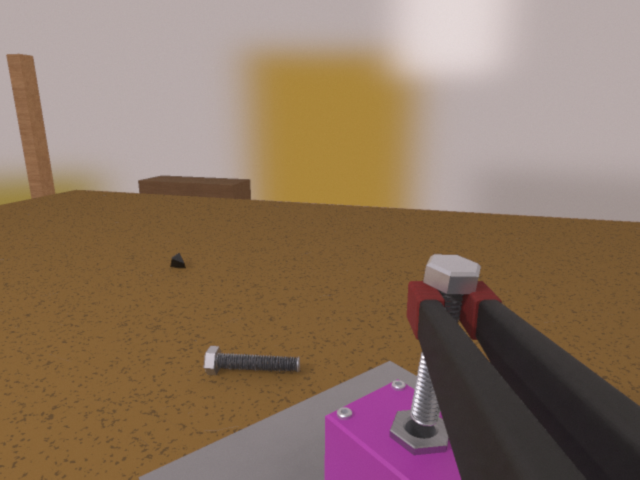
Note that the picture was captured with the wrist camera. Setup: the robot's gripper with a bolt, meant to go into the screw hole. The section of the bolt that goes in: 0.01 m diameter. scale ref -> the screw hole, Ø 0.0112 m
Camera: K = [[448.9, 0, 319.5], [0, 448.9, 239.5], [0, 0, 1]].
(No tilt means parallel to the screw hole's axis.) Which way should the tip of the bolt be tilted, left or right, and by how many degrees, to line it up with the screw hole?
Right, 5 degrees
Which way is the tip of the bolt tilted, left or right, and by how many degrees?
Left, 5 degrees
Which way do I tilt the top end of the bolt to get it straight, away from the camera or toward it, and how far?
Away from the camera, 3 degrees
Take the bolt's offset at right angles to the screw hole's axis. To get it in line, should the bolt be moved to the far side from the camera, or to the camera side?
To the far side from the camera, 3.6 mm.
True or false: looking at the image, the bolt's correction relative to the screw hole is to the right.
False
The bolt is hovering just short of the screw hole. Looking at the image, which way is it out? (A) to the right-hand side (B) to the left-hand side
A
